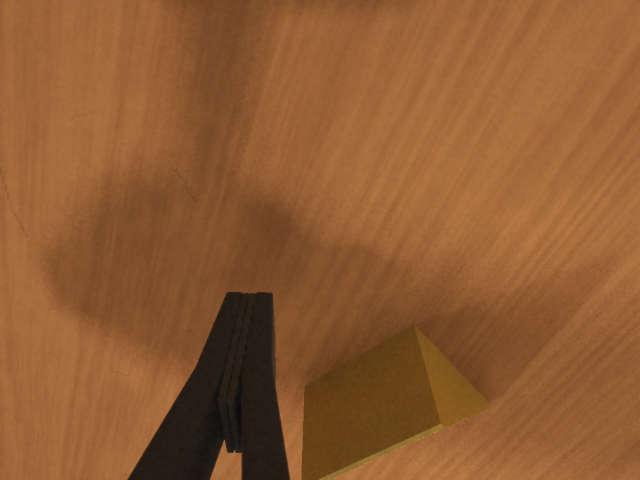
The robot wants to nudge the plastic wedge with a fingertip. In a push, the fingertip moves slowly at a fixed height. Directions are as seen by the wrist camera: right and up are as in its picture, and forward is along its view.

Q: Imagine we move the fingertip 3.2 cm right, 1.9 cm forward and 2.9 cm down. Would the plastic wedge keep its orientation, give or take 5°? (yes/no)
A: yes
